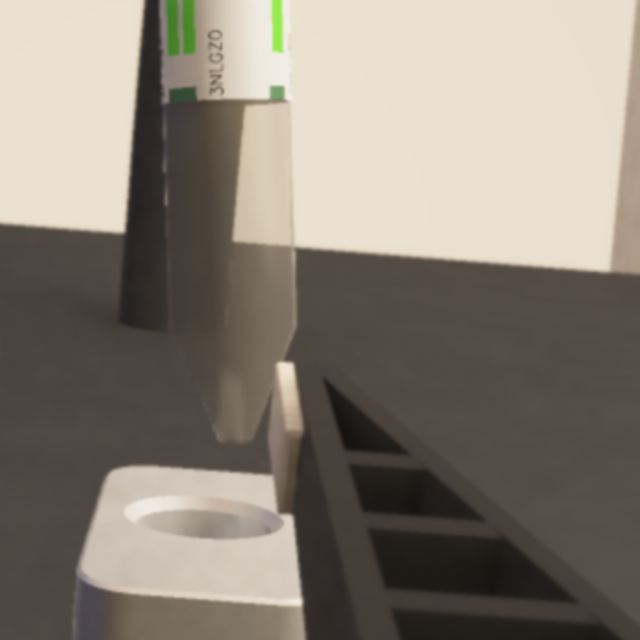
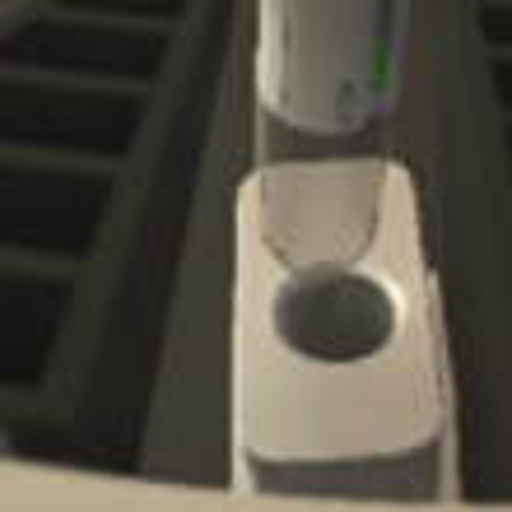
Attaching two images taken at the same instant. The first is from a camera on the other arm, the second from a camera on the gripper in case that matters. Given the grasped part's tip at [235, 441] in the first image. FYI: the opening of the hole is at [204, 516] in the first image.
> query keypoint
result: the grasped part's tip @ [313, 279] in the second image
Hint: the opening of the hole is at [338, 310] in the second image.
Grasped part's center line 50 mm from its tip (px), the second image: [325, 117]
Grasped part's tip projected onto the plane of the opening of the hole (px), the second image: [317, 317]
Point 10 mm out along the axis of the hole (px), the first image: [208, 460]
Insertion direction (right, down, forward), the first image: [-0.07, 0.99, 0.10]
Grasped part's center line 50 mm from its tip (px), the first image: [228, 153]
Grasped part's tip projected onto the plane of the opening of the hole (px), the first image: [229, 516]
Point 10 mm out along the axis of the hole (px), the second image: [336, 283]
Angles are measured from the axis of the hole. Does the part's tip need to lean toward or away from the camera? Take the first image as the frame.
It needs to lean away from the camera.
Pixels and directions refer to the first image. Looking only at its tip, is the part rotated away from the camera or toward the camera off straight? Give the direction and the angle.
Toward the camera, 4°
